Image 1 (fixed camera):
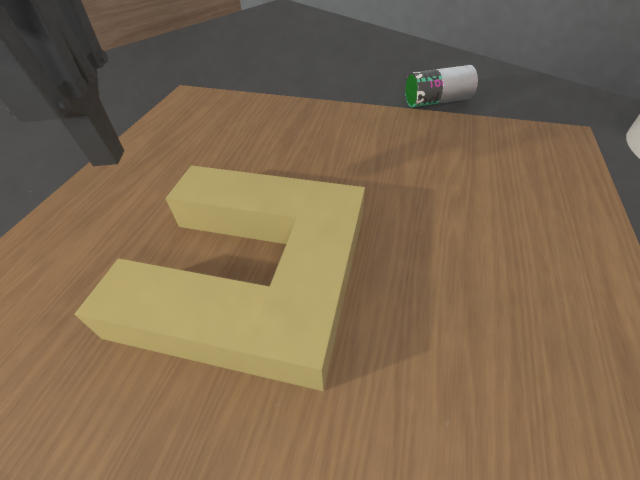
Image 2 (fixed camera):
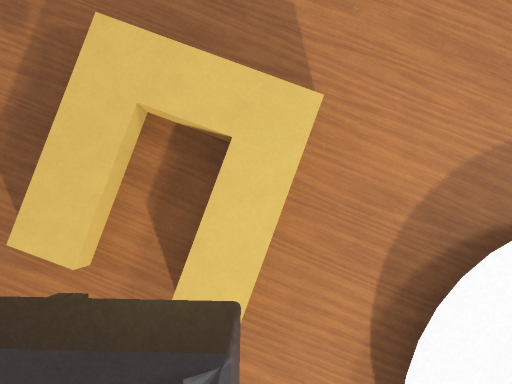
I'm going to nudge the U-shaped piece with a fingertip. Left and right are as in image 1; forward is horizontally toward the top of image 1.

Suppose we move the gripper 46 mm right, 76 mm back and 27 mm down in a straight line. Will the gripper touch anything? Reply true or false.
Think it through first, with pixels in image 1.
Path of the gripper's tip: (109, 158) to (187, 344)
Height above the table: 58 mm to 31 mm
Nothing is in the way.
Answer: false
